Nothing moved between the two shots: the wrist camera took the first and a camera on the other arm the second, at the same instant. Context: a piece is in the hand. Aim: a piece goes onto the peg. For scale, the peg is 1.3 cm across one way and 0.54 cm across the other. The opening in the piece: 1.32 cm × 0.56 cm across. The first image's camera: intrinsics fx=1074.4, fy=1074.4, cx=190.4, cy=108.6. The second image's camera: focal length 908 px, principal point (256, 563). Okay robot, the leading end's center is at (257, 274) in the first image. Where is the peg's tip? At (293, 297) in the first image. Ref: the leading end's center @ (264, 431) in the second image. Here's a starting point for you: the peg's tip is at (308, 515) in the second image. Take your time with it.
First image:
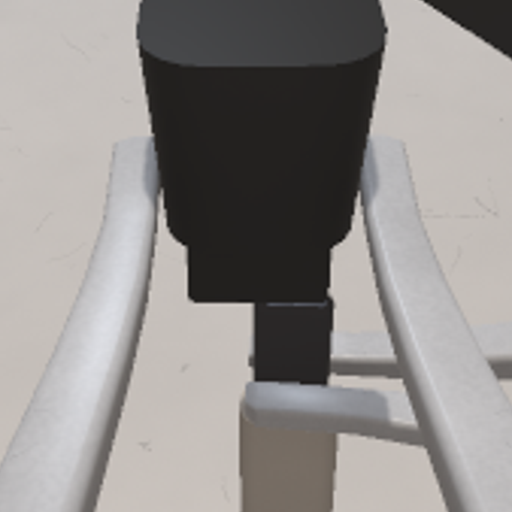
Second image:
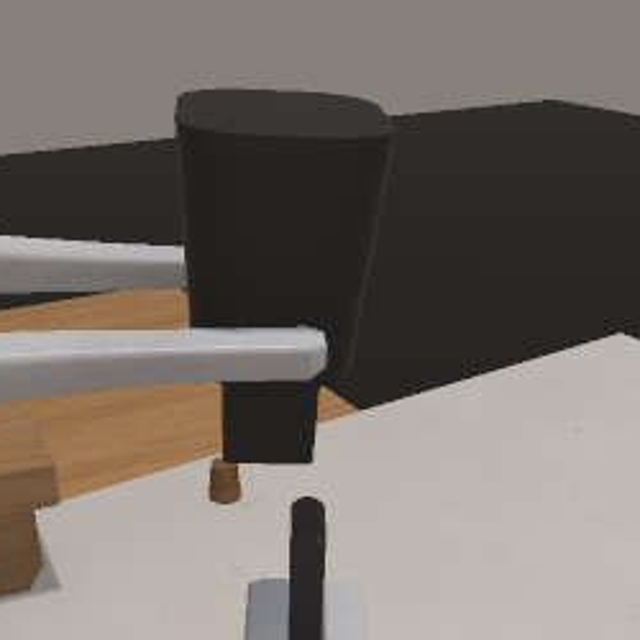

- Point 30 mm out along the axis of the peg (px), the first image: (298, 149)
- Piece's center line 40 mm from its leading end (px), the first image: (259, 39)
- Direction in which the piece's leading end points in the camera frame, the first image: [0.03, 0.84, 0.54]
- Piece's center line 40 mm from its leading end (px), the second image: (280, 142)
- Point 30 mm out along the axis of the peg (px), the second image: (314, 324)
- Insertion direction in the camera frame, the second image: [0.01, 0.81, 0.58]
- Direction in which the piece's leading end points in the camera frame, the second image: [-0.04, 0.81, 0.58]
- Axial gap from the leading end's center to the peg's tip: 11.4 mm
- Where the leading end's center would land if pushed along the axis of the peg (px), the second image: (264, 496)
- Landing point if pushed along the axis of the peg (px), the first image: (257, 327)

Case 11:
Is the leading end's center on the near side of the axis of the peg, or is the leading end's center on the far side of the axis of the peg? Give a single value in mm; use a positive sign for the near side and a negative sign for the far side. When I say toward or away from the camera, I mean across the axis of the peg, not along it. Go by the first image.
6.6

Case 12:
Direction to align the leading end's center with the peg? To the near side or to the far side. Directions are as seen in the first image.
Far side

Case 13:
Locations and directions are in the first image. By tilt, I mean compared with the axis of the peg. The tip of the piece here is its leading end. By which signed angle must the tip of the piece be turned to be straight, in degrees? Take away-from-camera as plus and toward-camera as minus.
+3°

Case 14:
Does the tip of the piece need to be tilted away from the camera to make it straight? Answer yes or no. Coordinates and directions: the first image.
yes

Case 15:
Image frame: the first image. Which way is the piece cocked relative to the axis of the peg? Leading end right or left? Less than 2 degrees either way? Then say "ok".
ok

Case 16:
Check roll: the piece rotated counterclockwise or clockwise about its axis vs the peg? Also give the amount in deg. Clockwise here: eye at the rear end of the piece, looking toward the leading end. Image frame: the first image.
Counterclockwise, 5 degrees
